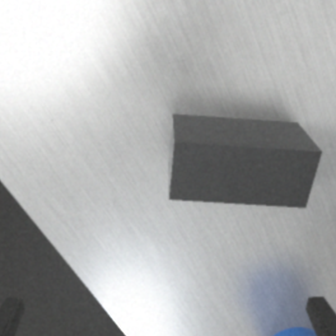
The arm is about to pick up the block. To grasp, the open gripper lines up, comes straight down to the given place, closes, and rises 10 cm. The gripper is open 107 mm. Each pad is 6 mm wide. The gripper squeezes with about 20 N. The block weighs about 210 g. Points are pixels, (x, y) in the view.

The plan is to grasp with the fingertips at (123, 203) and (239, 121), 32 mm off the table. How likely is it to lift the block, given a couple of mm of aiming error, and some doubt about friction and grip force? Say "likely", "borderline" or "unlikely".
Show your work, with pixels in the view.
Way in: clear.
The fingers overlap it by 23 mm from their tips.
They meet a corner or a slope.
That's too steep for friction to hold.
Answer: unlikely
